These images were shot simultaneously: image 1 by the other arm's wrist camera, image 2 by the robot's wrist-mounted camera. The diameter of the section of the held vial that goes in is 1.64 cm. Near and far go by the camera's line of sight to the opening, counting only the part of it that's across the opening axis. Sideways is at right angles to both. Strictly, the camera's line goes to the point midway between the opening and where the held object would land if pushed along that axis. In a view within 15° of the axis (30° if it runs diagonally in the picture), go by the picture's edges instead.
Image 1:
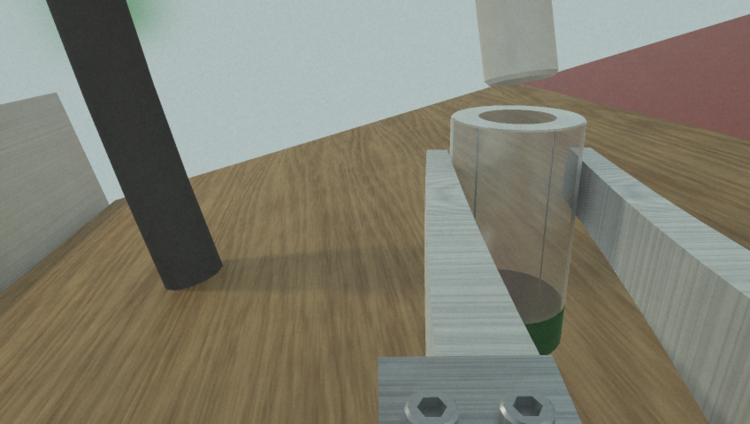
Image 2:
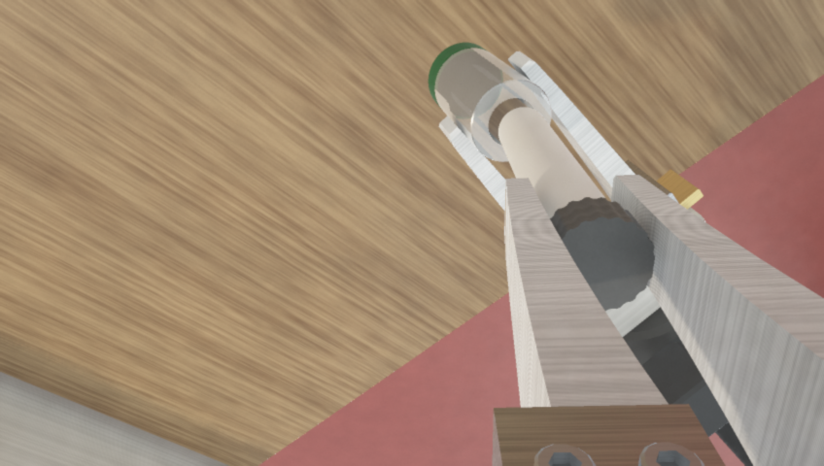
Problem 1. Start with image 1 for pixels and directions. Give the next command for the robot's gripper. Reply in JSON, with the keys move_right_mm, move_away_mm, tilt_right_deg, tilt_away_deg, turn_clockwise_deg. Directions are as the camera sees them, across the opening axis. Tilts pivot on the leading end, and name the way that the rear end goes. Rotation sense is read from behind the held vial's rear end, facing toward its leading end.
{"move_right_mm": -0.3, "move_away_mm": 0.1, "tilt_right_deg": 10, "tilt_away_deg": -12, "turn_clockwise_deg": 0}
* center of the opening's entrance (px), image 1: [517, 116]
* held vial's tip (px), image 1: [521, 80]
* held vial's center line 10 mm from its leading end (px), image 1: [516, 35]
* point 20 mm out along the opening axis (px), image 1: [523, 26]
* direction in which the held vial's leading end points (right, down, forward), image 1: [0.14, 0.98, 0.11]
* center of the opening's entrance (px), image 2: [511, 122]
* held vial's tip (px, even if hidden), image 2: [521, 130]
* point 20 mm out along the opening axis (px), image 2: [534, 142]
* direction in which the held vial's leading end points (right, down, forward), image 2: [0.02, -0.41, 0.91]
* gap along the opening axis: 8.2 mm
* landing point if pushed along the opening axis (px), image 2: [512, 122]
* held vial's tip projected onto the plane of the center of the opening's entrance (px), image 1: [518, 116]
